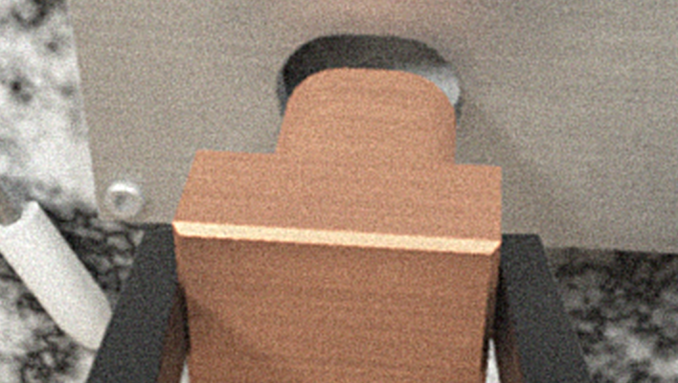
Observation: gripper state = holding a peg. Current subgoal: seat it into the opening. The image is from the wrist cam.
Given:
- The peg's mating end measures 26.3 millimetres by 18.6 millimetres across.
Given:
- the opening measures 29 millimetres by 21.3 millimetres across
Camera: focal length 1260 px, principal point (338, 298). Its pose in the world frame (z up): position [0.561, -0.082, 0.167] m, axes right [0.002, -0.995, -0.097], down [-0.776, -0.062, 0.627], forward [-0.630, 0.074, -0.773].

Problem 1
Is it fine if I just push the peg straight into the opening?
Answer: Yes. It's lined up and straight, so push it straight in.
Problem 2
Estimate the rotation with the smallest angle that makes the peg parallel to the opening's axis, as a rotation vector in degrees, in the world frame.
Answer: [0, 0, 0]
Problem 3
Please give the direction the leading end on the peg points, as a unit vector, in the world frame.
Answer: [0.00, 0.00, -1.00]
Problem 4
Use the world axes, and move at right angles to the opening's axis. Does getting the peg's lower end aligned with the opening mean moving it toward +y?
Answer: Yes
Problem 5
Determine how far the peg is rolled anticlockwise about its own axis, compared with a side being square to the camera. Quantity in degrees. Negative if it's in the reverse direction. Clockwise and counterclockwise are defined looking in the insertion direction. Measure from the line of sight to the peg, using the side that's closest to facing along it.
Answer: +6
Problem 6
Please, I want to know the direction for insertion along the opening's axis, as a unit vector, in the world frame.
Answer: [0.00, 0.00, -1.00]
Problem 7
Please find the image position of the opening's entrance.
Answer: (368, 98)
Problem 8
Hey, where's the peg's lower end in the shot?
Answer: (370, 123)
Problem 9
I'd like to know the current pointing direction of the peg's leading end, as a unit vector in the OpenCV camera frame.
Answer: [0.10, -0.63, 0.77]
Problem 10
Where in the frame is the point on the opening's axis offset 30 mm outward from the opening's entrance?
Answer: (351, 206)
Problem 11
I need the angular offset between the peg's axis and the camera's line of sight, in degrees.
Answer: 32
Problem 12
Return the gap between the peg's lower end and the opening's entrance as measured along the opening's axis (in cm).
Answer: 0.7
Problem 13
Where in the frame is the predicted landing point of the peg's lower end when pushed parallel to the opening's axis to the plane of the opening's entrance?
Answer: (374, 98)
